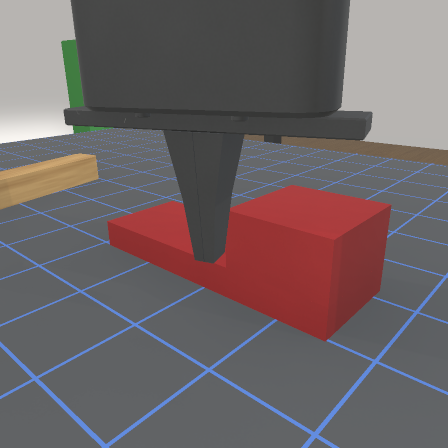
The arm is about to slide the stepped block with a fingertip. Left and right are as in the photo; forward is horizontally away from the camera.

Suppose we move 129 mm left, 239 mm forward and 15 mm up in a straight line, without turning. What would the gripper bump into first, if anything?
Nothing
